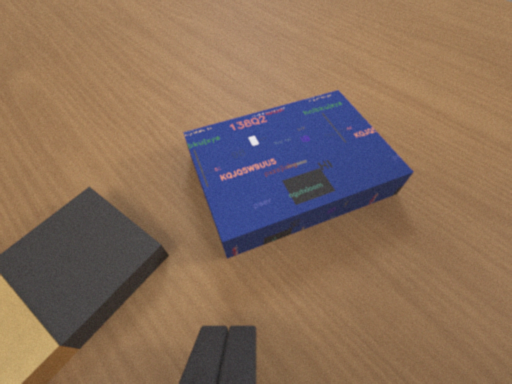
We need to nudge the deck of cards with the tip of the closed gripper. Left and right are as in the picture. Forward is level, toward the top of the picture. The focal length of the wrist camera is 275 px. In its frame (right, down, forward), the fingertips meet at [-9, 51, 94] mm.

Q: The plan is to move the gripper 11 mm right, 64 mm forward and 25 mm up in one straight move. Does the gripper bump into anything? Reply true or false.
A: false

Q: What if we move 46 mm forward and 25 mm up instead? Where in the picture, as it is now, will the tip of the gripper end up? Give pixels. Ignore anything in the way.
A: [229, 187]
